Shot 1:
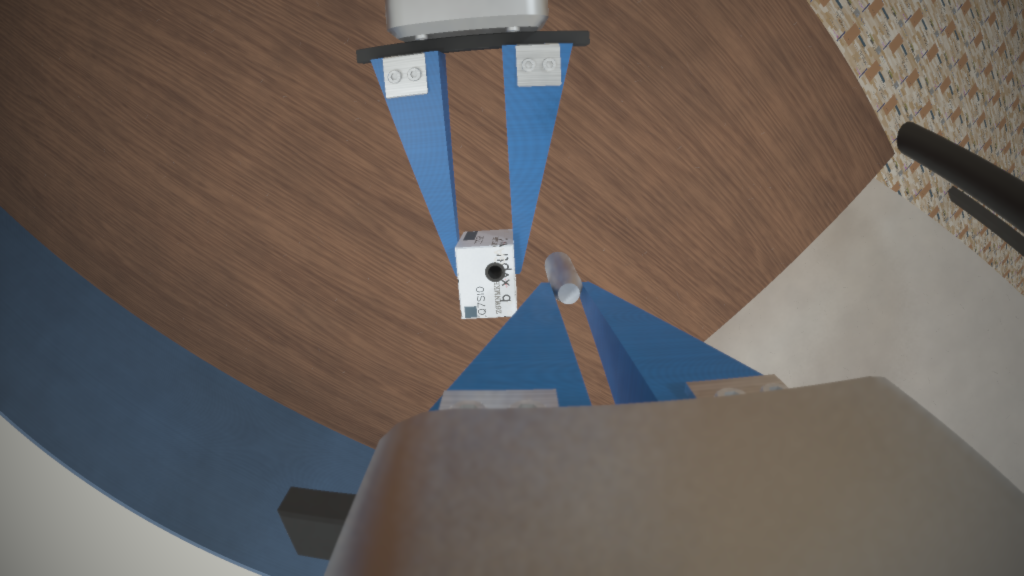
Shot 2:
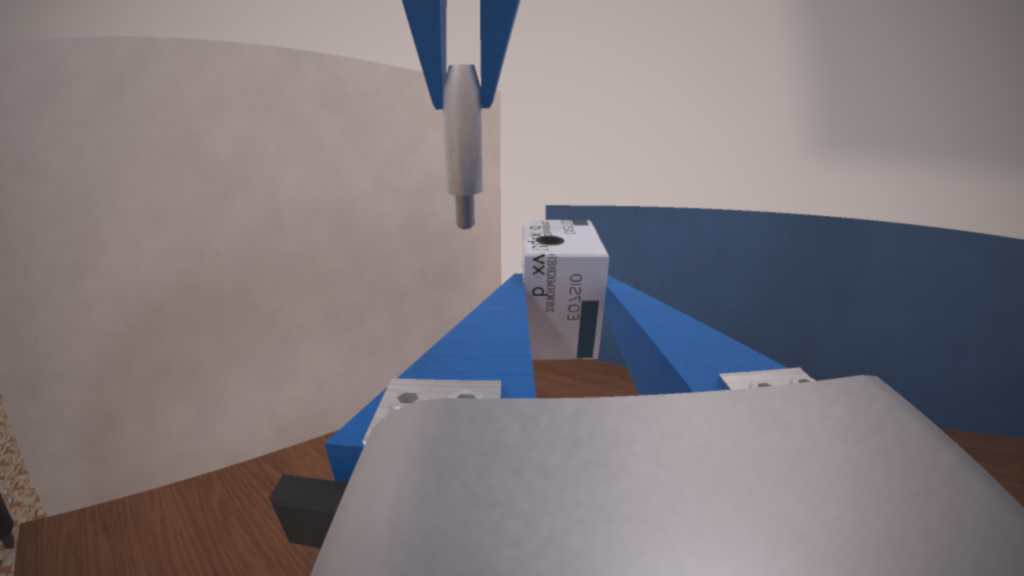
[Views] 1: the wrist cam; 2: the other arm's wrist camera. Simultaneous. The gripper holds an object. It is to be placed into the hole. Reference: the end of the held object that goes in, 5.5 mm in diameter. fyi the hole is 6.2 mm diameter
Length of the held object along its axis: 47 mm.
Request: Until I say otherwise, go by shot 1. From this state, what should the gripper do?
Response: Shift the object 0.0252 m to the left and 0.0079 m toward the bottom of the picture. Then slide it straight in.
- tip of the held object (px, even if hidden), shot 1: [555, 258]
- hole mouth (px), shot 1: [495, 272]
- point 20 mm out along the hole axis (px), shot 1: [493, 286]
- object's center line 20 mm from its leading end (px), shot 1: [560, 271]
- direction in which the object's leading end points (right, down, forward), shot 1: [0.01, -0.30, 0.95]
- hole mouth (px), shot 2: [550, 240]
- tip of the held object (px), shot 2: [465, 227]
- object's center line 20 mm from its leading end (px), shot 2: [463, 160]
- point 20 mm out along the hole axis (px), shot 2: [552, 177]
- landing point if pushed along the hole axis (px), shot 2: [466, 248]
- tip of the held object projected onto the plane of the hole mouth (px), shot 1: [554, 254]
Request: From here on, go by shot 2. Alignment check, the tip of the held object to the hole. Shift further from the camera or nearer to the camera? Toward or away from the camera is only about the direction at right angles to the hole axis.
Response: further
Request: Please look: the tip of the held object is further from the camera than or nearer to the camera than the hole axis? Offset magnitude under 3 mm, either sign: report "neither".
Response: nearer
